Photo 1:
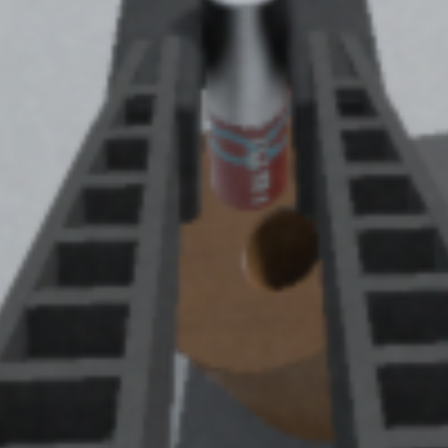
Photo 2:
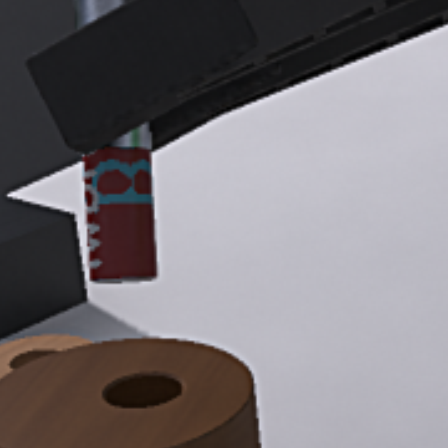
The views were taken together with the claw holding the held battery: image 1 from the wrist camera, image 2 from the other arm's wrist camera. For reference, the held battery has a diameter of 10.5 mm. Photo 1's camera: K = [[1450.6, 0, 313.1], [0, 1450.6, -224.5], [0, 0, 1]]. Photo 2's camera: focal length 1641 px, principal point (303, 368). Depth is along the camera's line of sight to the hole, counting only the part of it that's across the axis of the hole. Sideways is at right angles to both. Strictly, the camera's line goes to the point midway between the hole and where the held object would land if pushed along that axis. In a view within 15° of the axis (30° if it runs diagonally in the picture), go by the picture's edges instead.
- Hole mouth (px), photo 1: (282, 247)
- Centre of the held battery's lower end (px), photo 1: (249, 178)
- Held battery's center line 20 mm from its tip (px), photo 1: (246, 91)
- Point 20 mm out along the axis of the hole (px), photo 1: (220, 184)
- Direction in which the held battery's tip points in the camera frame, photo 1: [-0.01, 0.74, 0.67]
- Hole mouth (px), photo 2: (143, 389)
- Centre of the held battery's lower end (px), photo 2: (124, 281)
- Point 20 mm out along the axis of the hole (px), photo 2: (127, 270)
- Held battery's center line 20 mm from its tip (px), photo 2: (116, 151)
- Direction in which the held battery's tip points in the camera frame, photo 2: [0.06, 1.00, 0.00]
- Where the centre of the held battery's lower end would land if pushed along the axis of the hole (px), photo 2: (137, 381)
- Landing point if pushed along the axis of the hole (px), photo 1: (300, 232)

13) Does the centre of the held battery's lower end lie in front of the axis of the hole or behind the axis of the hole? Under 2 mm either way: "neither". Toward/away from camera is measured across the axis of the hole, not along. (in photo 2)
Behind

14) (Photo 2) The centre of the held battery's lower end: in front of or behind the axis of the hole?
Behind

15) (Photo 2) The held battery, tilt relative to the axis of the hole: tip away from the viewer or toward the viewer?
Toward

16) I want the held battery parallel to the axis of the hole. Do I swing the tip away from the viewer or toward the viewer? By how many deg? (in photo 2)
25° away

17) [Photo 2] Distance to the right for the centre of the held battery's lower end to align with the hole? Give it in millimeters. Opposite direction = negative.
1

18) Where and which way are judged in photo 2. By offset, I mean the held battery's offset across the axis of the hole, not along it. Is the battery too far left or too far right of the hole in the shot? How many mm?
Left, 1 mm

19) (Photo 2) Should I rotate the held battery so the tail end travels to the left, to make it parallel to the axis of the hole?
Yes

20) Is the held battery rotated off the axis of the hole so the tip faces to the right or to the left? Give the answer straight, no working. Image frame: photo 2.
Left
